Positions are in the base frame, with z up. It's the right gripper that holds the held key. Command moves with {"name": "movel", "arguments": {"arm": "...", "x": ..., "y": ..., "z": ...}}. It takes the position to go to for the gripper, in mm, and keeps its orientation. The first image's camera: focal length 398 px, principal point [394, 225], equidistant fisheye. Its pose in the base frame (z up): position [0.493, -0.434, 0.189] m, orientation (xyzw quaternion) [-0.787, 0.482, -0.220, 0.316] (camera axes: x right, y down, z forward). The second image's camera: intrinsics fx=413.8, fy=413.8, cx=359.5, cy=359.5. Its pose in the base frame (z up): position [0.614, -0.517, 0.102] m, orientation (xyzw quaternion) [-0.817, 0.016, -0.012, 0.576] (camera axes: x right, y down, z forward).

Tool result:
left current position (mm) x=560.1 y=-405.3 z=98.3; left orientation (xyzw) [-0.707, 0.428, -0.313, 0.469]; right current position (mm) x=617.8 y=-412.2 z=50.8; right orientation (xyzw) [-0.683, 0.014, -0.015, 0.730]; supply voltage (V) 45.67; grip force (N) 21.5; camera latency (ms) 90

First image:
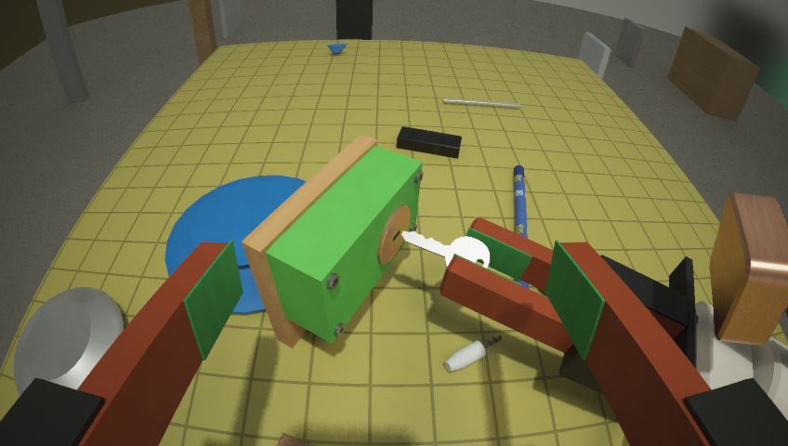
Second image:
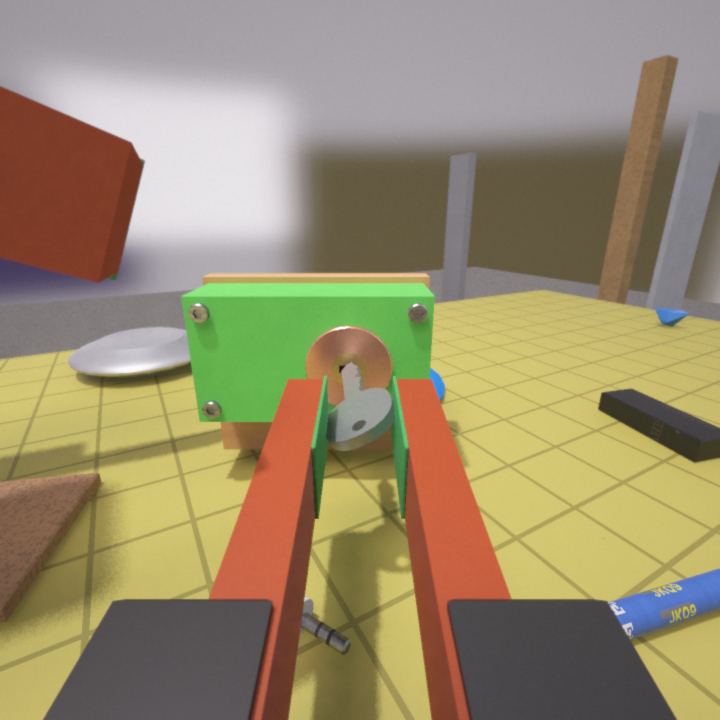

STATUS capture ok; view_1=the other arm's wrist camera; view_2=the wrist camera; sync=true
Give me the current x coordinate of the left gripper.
560.1

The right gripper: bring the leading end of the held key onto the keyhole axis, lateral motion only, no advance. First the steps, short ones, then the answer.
Now at x=617.8 y=-412.2 z=50.8
Move by x=-0.8 y=0.0 z=-2.3
x: 617.8 - 0.8 = 617.0
y: -412.2 + 0.0 = -412.2
z: 50.8 - 2.3 = 48.5
Final answer: {"name": "movel", "arguments": {"arm": "right", "x": 617.0, "y": -412.2, "z": 48.5}}

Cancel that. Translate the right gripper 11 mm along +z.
{"name": "movel", "arguments": {"arm": "right", "x": 617.8, "y": -412.2, "z": 61.8}}
